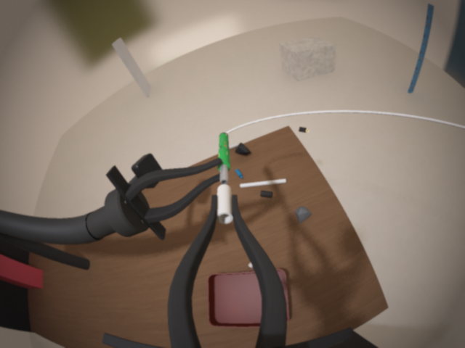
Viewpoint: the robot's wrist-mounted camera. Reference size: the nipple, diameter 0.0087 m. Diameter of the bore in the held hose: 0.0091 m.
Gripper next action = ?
It's lined up and straight, so push it straight on.
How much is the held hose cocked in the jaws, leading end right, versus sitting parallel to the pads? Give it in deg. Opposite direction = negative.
0
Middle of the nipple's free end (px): (224, 182)
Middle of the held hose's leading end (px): (224, 189)
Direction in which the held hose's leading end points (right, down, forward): [-0.04, -0.52, 0.85]
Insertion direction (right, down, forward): [-0.04, -0.52, 0.85]
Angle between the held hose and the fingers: 0 degrees
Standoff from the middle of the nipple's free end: 12 mm
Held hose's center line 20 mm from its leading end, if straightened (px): (224, 204)
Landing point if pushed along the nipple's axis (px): (224, 182)
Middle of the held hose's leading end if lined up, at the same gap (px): (224, 189)
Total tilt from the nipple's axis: 0 degrees
